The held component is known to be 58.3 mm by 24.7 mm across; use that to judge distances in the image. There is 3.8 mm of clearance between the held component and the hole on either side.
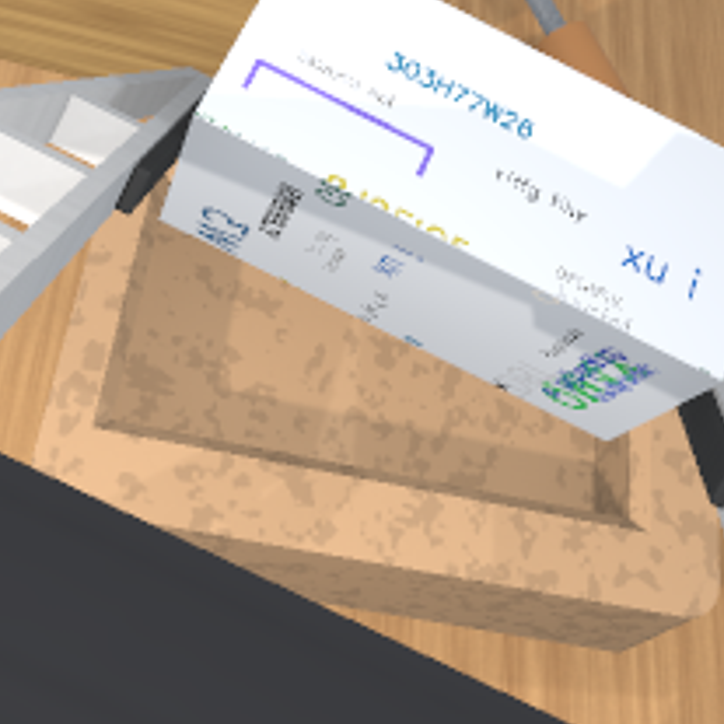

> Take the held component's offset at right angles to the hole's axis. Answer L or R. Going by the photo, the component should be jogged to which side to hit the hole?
R
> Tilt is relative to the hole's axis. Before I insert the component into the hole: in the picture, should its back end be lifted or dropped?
Lifted
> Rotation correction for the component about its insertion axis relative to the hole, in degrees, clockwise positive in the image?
-15
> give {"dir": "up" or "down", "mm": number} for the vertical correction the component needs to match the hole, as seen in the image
{"dir": "down", "mm": 6.1}
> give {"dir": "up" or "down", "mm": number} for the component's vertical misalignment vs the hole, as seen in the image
{"dir": "up", "mm": 6.1}
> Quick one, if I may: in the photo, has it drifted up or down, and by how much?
Up, 6.1 mm
